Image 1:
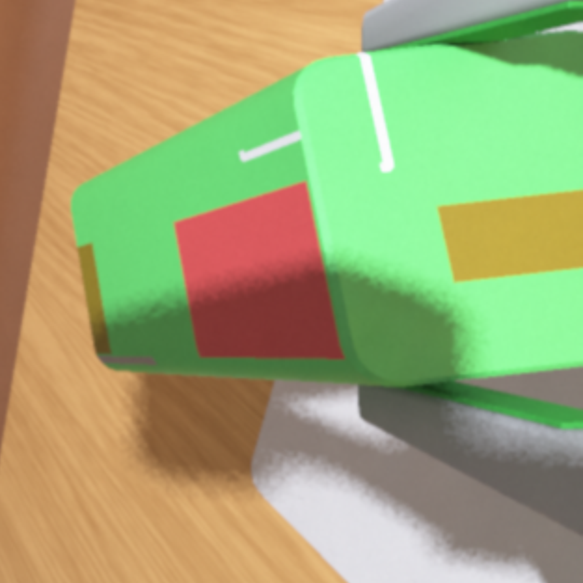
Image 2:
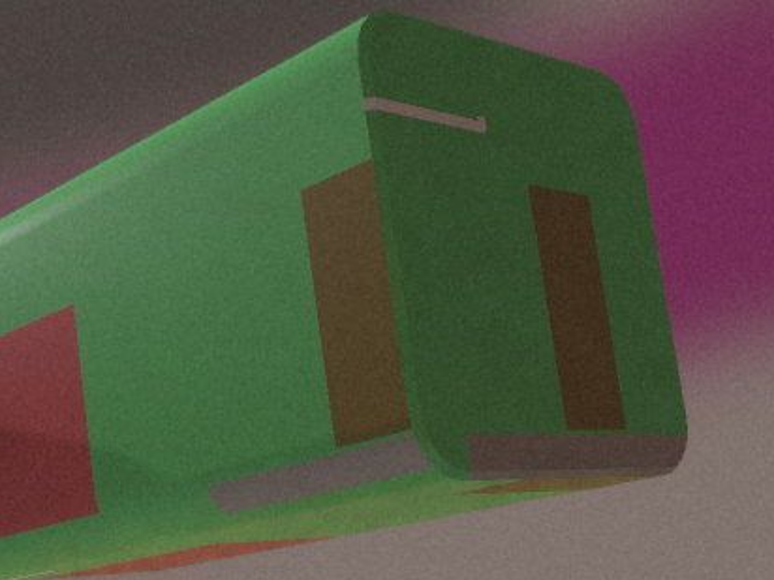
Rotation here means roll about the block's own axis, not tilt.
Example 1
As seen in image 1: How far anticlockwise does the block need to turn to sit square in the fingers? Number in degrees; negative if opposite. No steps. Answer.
-6
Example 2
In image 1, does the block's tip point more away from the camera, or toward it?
away
